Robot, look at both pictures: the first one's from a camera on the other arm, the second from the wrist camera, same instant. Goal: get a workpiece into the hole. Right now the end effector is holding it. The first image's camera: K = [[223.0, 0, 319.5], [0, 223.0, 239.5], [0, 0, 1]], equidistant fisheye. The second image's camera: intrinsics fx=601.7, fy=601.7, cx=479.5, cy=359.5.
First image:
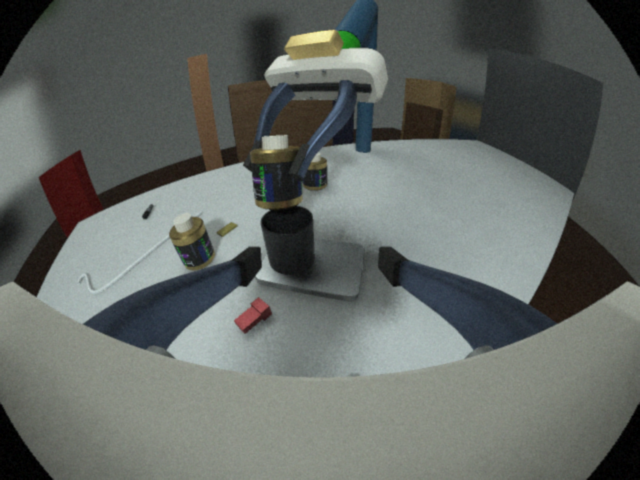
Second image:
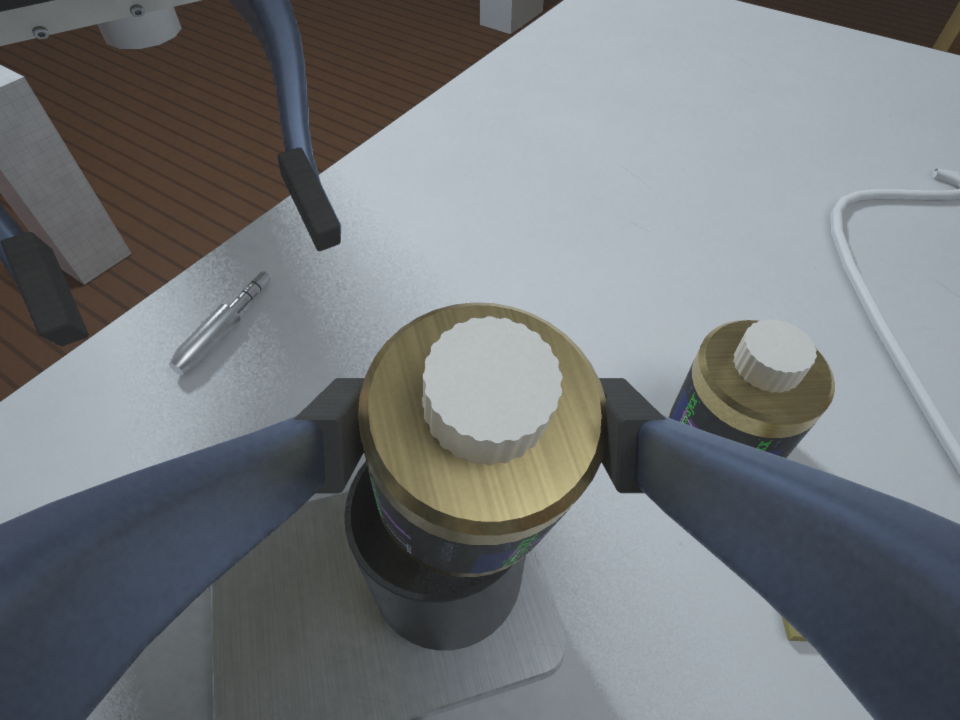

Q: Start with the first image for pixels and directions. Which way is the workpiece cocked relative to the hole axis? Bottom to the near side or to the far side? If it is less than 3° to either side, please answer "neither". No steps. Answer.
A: Near side

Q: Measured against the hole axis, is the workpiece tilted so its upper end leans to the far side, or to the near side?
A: Far side

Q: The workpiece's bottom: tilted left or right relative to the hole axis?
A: Left

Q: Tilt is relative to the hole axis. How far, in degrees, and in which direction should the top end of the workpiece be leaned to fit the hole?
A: 2.7° to the left

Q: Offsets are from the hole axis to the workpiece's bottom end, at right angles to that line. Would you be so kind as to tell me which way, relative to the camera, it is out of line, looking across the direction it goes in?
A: Away from the camera

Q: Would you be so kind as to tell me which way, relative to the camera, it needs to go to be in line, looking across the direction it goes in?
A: Toward the camera
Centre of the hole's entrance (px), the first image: (286, 218)
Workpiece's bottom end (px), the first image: (279, 202)
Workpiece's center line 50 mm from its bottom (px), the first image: (275, 153)
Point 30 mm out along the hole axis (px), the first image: (283, 192)
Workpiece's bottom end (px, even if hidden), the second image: (466, 484)
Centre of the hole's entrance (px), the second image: (438, 505)
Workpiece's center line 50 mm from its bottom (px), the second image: (484, 413)
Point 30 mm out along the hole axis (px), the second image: (432, 455)
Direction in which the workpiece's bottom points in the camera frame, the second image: [-0.09, 0.46, 0.88]
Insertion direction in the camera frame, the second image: [0.00, 0.61, 0.79]
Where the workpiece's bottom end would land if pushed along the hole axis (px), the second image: (467, 509)
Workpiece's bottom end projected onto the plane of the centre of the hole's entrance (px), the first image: (280, 215)

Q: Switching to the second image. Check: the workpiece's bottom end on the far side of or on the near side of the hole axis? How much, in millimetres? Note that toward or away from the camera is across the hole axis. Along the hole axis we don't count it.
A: Near side, 2.2 mm

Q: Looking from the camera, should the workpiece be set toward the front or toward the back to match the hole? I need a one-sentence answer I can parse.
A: It should be set toward the back.

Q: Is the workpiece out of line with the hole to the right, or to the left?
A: right

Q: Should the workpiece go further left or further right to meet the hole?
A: left
